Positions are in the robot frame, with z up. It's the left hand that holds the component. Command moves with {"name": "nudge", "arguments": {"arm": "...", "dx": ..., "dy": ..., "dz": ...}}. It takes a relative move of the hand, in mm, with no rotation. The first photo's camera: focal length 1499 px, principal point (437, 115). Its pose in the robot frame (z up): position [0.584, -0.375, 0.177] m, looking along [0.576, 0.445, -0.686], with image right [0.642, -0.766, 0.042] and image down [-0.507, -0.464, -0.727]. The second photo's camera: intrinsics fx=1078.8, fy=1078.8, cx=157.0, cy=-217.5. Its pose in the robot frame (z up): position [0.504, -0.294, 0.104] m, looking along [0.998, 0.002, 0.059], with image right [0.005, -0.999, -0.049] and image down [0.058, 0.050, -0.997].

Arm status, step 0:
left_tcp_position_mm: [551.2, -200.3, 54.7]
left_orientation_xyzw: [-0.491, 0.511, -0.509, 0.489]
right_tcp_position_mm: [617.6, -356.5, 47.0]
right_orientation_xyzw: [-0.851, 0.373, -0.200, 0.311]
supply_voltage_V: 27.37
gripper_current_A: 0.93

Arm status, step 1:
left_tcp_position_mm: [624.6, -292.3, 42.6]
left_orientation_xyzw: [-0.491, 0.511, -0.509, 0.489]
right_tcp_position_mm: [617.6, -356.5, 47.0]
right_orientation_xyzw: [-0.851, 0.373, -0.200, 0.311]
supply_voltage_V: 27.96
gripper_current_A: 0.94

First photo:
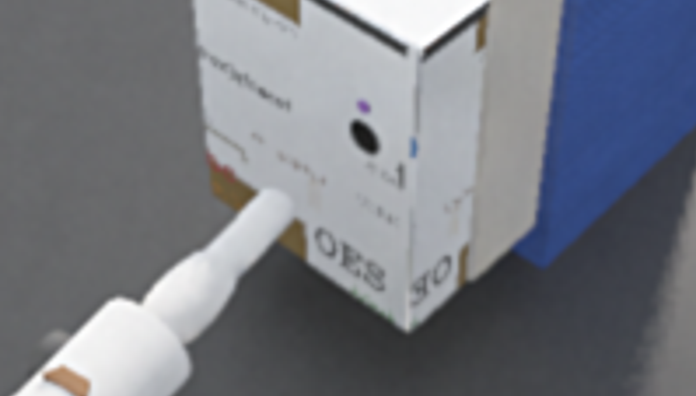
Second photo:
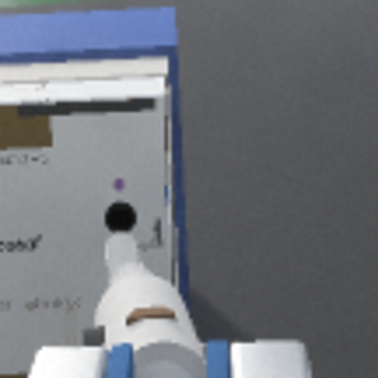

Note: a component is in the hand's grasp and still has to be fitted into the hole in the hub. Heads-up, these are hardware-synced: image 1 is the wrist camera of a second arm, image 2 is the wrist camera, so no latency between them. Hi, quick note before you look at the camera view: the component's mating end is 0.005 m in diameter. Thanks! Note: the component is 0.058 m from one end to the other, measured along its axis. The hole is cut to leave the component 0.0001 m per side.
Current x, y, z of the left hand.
[624.6, -292.3, 42.6]
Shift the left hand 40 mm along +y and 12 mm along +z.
{"name": "nudge", "arguments": {"arm": "left", "dx": 0.0, "dy": 40.0, "dz": 12.0}}
